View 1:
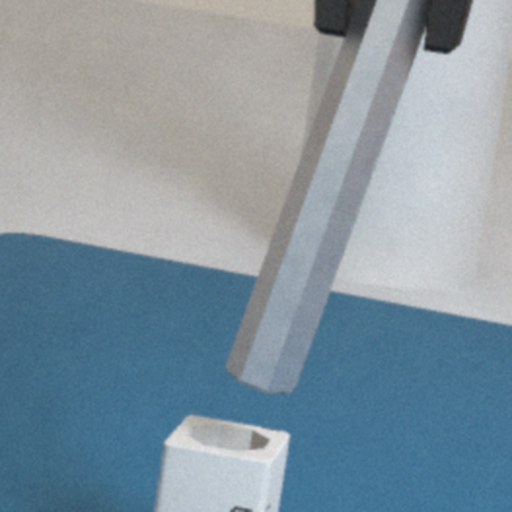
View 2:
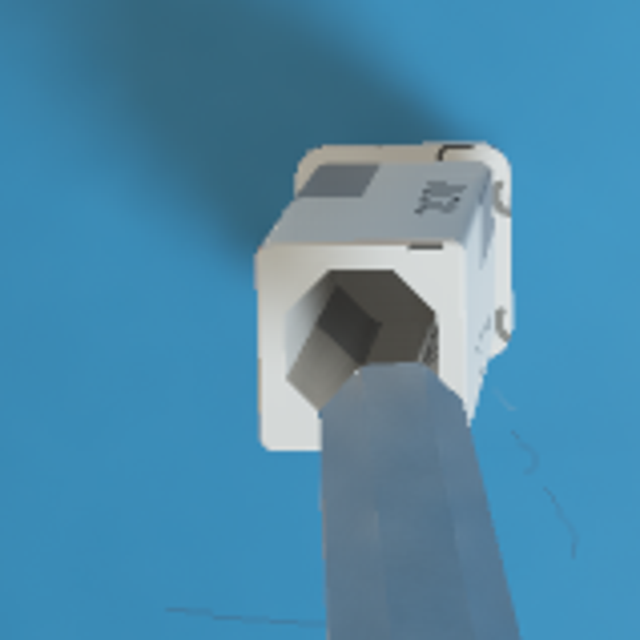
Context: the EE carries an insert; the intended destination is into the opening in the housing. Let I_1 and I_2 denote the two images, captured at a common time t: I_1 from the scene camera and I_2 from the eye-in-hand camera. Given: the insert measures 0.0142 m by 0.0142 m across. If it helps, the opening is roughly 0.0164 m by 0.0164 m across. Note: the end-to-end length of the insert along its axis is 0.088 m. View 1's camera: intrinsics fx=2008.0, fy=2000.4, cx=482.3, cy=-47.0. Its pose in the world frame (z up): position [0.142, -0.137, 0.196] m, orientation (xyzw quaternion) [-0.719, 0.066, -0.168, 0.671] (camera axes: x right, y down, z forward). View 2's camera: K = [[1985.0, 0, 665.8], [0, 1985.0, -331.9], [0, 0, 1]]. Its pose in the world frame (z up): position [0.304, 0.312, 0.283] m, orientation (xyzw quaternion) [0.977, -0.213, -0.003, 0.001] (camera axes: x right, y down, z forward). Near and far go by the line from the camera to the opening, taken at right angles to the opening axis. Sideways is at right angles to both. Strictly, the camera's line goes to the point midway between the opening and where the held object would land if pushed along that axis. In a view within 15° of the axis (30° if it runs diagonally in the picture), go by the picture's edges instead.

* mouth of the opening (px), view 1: x=228, y=437
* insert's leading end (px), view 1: x=259, y=380
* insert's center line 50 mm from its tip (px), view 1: x=342, y=151
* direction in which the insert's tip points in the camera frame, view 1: [-0.34, 0.94, 0.06]
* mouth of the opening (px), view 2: x=361, y=346
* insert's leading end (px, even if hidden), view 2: x=391, y=432
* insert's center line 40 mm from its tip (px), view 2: x=417, y=622
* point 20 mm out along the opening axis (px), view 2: x=328, y=417
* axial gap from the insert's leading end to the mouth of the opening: 13.9 mm
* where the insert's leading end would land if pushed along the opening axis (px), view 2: x=410, y=381
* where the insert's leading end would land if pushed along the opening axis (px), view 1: x=249, y=446

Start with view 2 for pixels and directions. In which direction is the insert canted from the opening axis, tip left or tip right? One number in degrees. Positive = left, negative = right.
+10

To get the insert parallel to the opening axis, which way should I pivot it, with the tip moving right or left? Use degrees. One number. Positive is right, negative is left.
+10

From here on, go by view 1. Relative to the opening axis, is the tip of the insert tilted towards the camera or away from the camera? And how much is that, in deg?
away, 2 degrees

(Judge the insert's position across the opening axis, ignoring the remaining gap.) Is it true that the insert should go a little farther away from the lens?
Yes

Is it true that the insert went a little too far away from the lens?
No
